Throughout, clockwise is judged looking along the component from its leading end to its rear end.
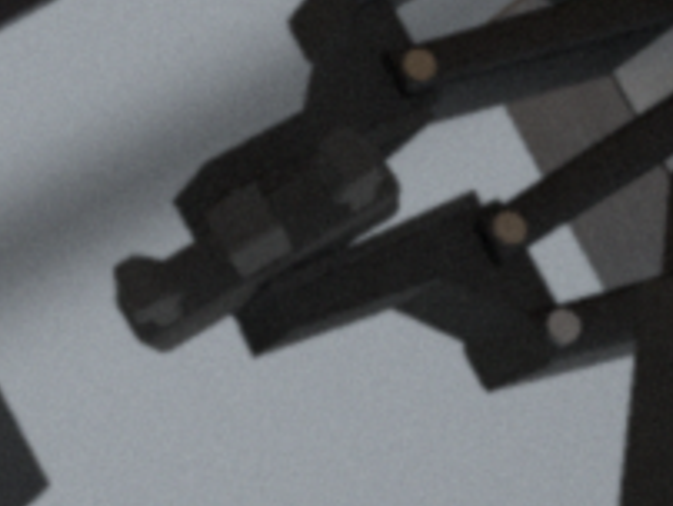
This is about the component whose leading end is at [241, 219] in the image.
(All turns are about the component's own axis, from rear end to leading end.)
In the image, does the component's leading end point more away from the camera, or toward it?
toward
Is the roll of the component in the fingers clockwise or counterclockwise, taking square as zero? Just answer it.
counterclockwise
